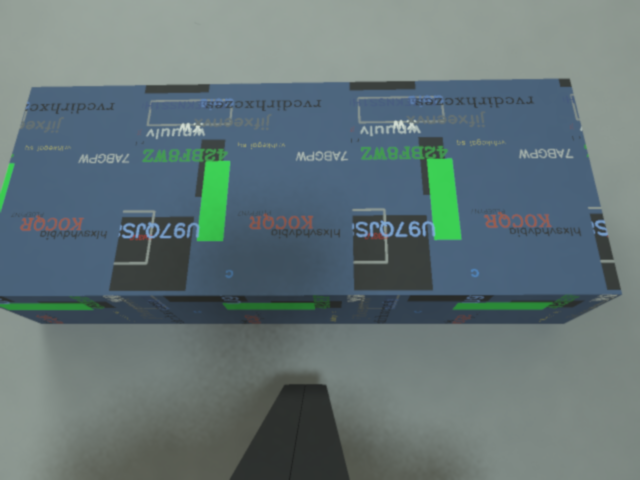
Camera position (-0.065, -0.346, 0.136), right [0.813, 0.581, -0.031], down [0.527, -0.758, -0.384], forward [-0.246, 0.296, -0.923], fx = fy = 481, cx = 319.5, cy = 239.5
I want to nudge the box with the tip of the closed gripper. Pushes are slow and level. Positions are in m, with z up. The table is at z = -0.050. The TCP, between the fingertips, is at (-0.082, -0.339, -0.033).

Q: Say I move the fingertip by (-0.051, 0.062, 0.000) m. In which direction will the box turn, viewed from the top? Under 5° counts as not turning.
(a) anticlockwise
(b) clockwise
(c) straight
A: c

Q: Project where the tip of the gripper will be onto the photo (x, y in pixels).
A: (295, 181)

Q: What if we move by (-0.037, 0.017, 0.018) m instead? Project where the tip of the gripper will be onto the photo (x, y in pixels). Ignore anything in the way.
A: (244, 273)
